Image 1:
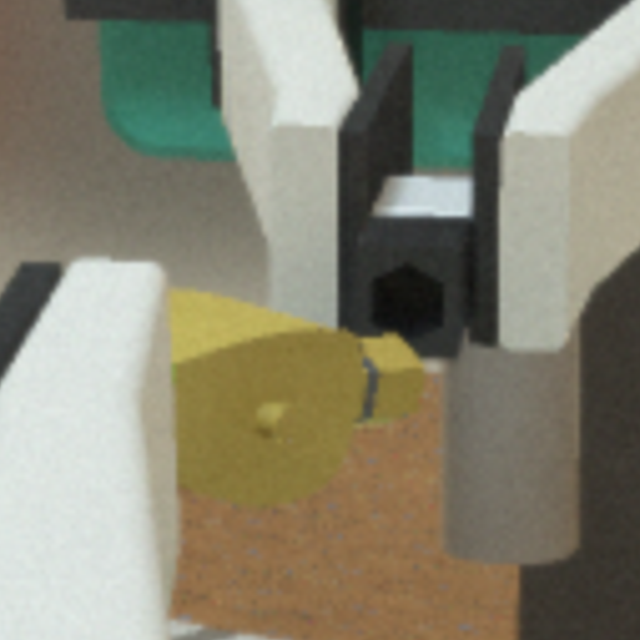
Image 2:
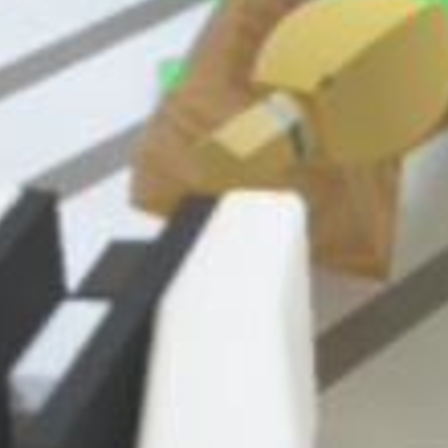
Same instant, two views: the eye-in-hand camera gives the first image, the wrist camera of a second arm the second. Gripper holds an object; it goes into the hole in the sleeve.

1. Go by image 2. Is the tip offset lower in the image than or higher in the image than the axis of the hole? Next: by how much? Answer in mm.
higher, 1 mm

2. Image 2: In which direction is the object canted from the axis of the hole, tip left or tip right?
left

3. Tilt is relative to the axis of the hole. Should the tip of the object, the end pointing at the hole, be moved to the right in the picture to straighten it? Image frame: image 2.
Yes

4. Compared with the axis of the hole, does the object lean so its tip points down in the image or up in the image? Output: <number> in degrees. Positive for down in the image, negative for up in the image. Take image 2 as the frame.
11

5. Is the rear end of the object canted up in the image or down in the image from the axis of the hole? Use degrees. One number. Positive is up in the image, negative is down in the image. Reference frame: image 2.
11

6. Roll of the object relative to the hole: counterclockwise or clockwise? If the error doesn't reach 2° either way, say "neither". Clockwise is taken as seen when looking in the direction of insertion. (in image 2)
clockwise

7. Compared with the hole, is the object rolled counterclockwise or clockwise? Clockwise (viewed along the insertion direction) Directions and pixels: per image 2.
clockwise
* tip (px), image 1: [392, 379]
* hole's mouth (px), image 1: [407, 303]
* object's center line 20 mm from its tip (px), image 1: [208, 397]
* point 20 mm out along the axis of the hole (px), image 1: [378, 384]
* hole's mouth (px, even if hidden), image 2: [170, 296]
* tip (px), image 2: [222, 169]
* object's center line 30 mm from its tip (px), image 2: [437, 17]
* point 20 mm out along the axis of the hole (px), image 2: [232, 197]
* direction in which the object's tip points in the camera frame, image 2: [-0.51, 0.51, -0.70]
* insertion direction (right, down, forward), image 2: [0.00, 0.39, -0.92]
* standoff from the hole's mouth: 23 mm
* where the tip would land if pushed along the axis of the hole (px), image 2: [150, 279]
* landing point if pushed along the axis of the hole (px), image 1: [424, 287]

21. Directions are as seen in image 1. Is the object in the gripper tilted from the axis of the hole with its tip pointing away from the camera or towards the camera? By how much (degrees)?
away, 3°

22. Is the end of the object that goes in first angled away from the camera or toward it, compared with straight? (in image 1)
away
